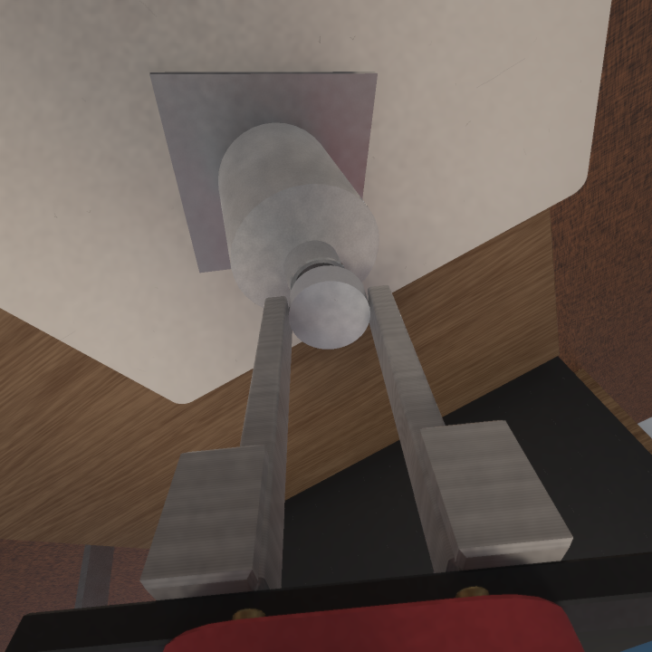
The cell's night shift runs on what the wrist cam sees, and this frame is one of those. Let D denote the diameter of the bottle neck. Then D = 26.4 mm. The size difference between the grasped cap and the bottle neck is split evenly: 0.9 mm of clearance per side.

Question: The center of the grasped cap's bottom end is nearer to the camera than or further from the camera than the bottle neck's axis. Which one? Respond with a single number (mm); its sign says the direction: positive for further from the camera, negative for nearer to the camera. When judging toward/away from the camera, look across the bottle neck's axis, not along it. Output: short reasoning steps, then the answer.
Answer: Leading end at [327, 299], bottle neck at [318, 283]
Gap along the axis ≈ 11.3 mm
Pushed straight on, it lands at [320, 283]
Its miss has a component of 1.1 px further from the camera
Scale that way ≈ 1.71 px/mm
Offset = 1.1 / 1.71 = 0.6 mm
Final answer: +0.6
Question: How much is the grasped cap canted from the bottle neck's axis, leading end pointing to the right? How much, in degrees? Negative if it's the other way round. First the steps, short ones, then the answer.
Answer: Leading end at [327, 299]
10 mm back along its center line: [329, 312]
If it were straight, that would be at [334, 315]
The difference has a component of 3.8 px to the left
At about 2.49 px/mm, that's 3.8 / 2.49 = 1.5 mm
Its back end leans asin(1.5 / 10) = 9° that way, so its leading end points to the right
Final answer: +9
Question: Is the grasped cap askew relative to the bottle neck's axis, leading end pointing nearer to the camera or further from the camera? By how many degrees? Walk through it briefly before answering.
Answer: Leading end at [327, 299]
10 mm back along its center line: [329, 312]
If it were straight, that would be at [334, 315]
The difference has a component of 4.1 px nearer to the camera
At about 1.71 px/mm, that's 4.1 / 1.71 = 2.4 mm
Its back end leans asin(2.4 / 10) = 14° that way, so its leading end points further from the camera
Final answer: 14° further
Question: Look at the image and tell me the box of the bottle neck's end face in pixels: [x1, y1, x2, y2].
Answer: [290, 259, 345, 304]
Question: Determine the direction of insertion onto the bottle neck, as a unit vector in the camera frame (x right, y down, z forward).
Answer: [-0.27, -0.68, 0.68]
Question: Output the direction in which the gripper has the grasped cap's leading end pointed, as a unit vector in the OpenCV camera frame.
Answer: [-0.05, -0.57, 0.82]
